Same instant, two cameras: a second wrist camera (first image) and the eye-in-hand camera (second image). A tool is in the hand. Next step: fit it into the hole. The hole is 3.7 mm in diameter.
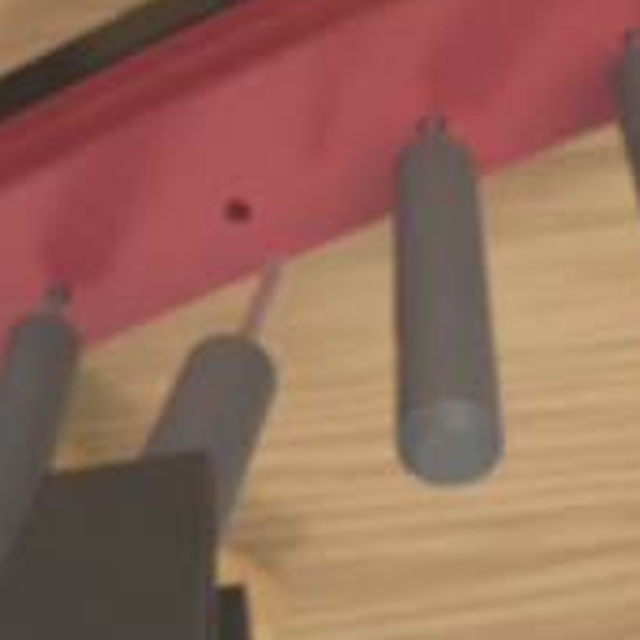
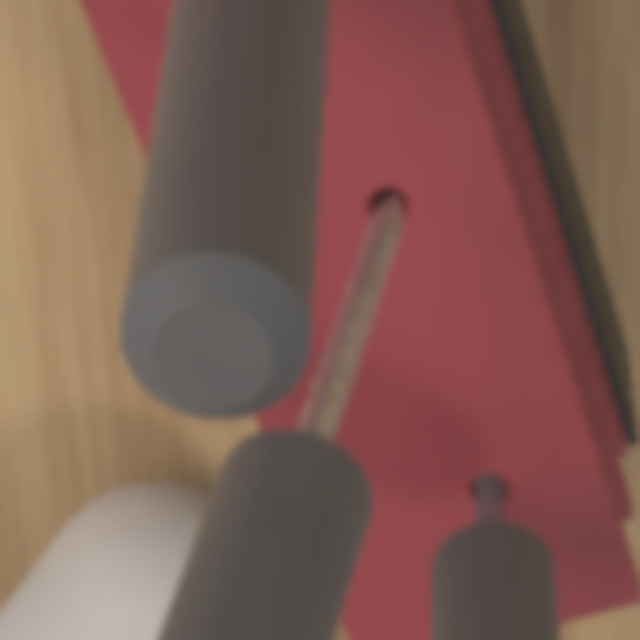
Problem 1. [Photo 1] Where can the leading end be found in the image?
(283, 252)
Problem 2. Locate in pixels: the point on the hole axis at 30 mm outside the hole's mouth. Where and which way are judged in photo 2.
(385, 397)
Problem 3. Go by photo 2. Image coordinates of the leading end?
(395, 197)
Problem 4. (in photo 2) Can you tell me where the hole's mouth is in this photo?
(388, 206)
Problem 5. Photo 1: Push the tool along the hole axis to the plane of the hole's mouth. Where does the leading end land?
(287, 209)
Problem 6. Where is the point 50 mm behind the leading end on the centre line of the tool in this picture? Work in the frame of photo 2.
(257, 606)
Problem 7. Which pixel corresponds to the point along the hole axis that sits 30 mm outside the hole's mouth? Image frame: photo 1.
(220, 332)
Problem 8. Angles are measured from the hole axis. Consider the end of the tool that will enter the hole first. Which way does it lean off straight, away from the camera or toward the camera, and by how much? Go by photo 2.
Toward the camera, 5°
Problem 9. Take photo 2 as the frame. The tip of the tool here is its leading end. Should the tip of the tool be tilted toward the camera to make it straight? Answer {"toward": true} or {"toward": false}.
{"toward": false}
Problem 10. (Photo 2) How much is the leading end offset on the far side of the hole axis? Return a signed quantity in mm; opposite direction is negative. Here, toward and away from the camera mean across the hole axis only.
-6.8
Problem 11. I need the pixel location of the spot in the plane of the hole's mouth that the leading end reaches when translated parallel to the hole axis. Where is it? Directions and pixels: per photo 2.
(396, 131)
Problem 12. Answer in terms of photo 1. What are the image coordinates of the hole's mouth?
(237, 212)
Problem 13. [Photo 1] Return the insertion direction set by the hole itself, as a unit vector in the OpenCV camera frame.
[0.03, -0.64, 0.77]
